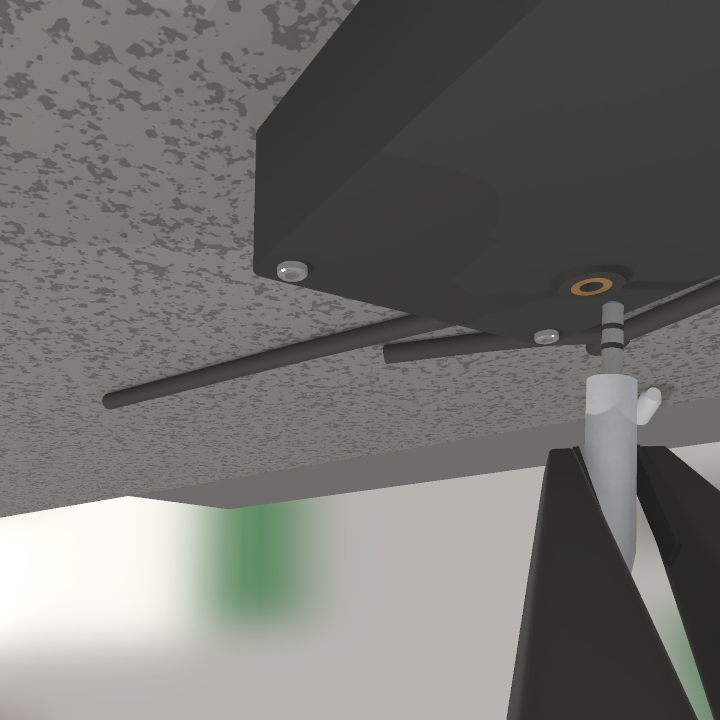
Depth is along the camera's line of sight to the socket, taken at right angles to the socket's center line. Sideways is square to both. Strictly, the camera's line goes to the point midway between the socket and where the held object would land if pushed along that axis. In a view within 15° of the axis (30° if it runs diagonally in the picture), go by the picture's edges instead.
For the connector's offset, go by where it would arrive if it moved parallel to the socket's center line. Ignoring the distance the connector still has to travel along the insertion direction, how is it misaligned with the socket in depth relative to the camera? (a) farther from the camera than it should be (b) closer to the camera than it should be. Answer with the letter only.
a

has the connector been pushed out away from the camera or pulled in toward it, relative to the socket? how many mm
pushed out away from the camera, 4.0 mm

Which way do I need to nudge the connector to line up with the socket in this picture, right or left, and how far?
Left, 3.1 mm

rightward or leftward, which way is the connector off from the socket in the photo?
rightward

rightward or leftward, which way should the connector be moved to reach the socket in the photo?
leftward

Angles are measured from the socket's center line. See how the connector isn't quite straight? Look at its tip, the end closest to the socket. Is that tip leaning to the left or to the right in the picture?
Right

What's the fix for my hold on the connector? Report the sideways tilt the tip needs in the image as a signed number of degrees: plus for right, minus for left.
-9°
